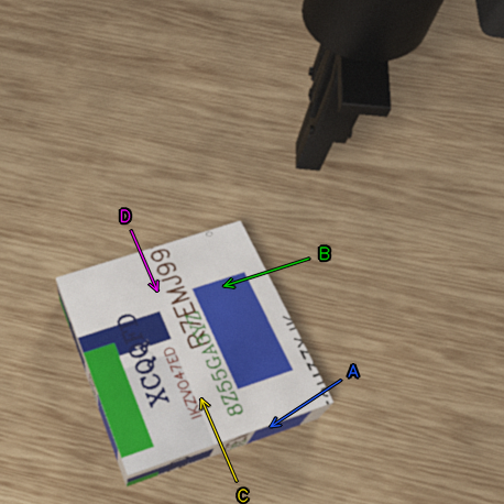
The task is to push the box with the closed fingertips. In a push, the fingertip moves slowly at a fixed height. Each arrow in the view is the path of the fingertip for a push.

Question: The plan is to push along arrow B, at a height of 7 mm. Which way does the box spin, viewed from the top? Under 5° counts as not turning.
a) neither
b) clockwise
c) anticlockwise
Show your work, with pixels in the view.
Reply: The push goes from [309, 258] to [224, 285].
In the view, it goes mostly left.
The center of mass is at [186, 347]. Projected to the push's height, it's at [184, 353].
The push's line passes above the center of mass.
Pushing left, above the center of mass, turns it counterclockwise.
Answer: c
